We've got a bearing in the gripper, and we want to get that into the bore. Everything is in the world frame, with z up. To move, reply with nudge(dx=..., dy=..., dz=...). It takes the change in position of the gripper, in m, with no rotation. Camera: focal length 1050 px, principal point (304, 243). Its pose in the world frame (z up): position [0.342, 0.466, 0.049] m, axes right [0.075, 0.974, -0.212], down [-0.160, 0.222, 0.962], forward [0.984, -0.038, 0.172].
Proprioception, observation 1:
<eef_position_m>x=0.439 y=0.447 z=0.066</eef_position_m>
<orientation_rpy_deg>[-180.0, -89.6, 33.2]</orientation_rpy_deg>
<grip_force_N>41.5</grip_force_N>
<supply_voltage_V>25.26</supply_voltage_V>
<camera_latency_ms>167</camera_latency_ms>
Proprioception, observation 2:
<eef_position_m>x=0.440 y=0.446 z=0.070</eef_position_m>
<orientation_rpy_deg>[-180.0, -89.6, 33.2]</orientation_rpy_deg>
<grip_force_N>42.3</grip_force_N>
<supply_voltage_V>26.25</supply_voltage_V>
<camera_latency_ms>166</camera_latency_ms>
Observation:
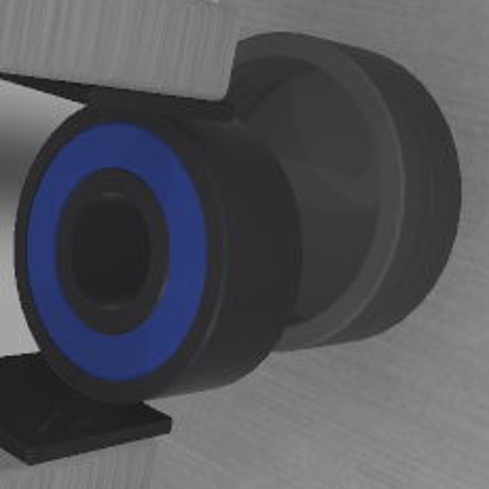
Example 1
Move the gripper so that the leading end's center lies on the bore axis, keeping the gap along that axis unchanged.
nudge(dx=0.000, dy=0.000, dz=-0.006)

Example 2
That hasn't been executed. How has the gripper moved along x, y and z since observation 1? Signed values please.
x=0.001 y=-0.001 z=0.004

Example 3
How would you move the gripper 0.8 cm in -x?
nudge(dx=-0.008, dy=0.000, dz=0.000)

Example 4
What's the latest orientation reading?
[-180.0, -89.6, 33.2]
